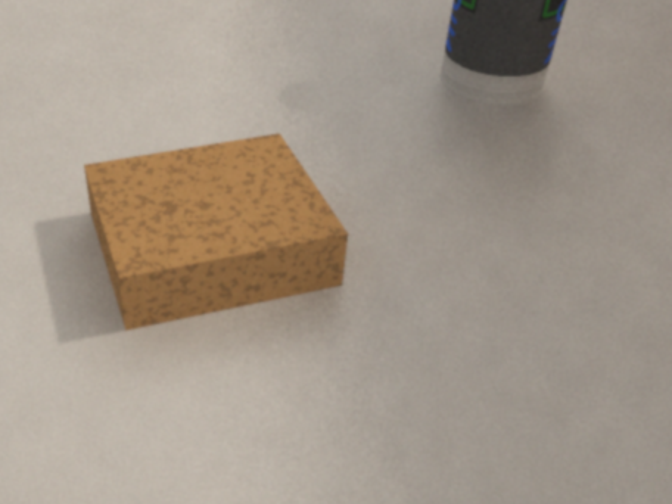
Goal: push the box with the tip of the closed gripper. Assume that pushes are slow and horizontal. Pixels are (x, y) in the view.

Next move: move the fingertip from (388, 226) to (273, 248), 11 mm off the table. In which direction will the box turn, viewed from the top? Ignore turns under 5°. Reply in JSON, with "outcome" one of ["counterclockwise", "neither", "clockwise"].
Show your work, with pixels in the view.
In the view, it goes mostly left.
The center of mass is at (209, 223).
The push's line passes below the center of mass.
Pushing left, below the center of mass, turns it clockwise.
Answer: {"outcome": "clockwise"}
